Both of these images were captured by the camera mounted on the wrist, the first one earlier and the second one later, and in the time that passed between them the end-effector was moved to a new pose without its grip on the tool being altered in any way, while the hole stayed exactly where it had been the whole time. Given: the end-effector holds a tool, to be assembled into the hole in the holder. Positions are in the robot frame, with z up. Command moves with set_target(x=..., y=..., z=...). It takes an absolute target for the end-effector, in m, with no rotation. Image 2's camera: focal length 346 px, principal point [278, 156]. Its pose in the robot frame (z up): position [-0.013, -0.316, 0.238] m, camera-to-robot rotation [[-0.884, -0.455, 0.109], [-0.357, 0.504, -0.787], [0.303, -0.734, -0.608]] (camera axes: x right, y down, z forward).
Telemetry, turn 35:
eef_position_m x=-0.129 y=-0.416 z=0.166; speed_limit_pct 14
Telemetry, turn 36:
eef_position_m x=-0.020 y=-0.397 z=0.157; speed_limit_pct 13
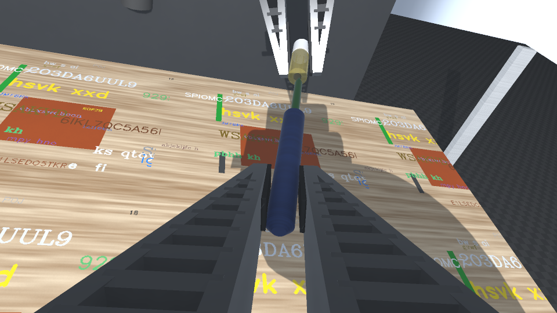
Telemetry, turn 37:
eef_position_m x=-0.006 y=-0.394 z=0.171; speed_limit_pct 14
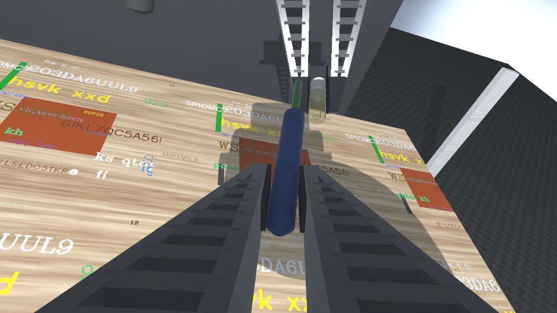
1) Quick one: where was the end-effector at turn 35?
x=-0.129 y=-0.416 z=0.166
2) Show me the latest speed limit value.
14%
